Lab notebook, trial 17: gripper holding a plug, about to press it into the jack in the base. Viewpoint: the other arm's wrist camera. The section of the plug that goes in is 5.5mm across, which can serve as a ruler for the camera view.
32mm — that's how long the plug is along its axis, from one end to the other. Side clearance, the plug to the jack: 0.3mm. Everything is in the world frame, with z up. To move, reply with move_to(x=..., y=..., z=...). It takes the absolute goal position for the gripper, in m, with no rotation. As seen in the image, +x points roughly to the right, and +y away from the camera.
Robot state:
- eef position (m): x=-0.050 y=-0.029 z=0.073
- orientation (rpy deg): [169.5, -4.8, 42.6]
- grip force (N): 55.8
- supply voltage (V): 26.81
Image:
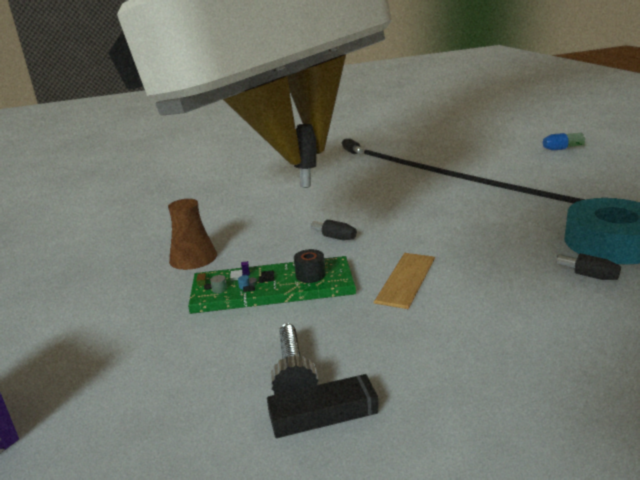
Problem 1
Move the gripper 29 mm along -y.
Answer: move_to(x=-0.050, y=-0.058, z=0.073)
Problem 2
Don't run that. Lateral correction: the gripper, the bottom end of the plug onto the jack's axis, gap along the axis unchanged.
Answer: move_to(x=-0.052, y=-0.027, z=0.073)
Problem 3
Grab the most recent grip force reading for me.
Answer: 55.8 N
